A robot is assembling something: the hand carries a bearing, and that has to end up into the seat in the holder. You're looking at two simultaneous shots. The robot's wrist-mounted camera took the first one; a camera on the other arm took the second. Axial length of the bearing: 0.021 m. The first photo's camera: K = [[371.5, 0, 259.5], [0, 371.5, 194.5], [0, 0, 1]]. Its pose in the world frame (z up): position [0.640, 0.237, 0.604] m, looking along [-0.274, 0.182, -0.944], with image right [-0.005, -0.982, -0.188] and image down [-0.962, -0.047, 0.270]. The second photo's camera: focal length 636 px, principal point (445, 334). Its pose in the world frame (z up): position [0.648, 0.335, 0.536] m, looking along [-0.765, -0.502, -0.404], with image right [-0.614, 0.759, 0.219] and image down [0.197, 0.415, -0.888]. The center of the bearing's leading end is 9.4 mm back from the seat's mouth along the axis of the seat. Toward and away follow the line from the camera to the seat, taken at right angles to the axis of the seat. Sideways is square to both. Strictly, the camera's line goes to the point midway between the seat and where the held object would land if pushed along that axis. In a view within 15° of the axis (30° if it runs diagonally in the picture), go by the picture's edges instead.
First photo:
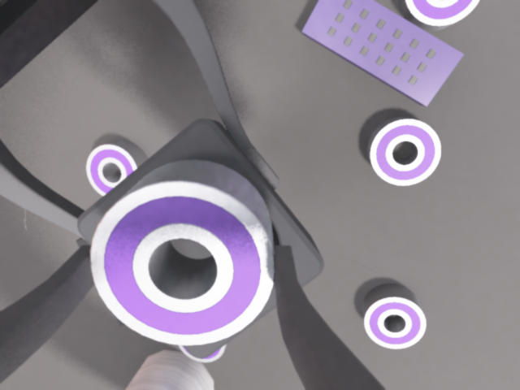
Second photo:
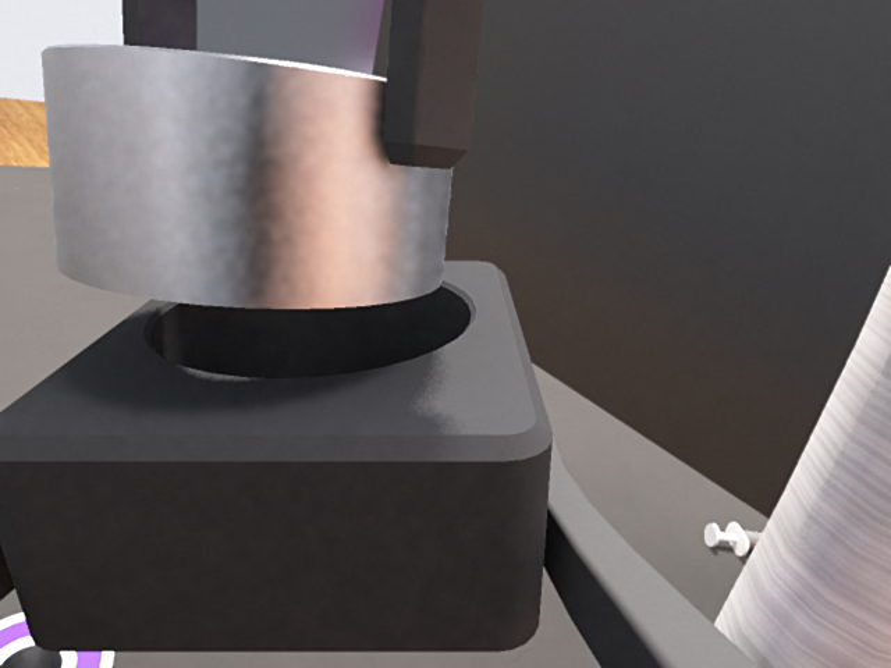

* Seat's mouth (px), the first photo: (212, 256)
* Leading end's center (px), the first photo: (196, 233)
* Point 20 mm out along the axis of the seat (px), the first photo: (203, 280)
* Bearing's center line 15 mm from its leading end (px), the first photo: (187, 257)
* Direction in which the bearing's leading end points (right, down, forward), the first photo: [-0.01, -0.31, 0.95]
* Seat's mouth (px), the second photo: (317, 309)
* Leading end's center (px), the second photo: (264, 264)
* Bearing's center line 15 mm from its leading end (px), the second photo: (266, 138)
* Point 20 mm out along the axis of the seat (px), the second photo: (305, 166)
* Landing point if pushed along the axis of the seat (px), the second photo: (272, 335)
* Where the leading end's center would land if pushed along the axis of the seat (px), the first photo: (201, 225)

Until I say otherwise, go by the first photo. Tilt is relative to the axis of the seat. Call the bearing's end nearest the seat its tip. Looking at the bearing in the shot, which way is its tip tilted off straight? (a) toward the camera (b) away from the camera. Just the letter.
a

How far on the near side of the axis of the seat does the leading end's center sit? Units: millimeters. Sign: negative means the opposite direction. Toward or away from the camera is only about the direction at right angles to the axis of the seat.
8.1

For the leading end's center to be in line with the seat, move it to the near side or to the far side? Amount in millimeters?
8.1 mm to the far side

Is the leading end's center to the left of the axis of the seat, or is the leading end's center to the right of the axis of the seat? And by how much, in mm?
7.1 mm left

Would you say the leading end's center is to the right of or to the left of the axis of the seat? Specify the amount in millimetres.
7.1 mm left
